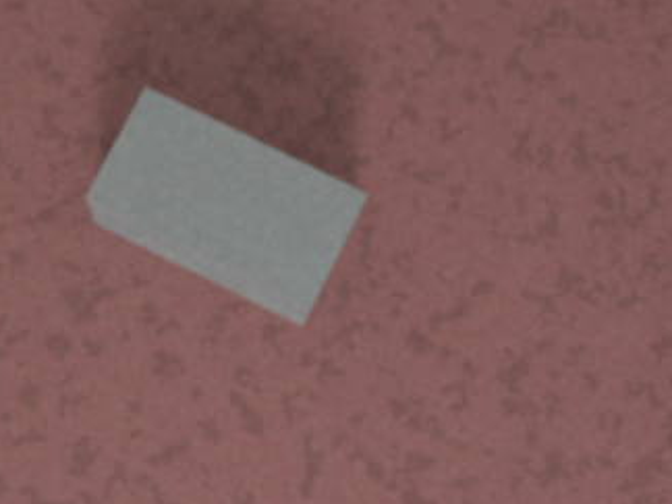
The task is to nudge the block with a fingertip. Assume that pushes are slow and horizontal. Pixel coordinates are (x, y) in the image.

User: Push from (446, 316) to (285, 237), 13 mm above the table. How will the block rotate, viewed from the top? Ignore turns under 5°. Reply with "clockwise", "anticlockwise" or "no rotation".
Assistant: no rotation
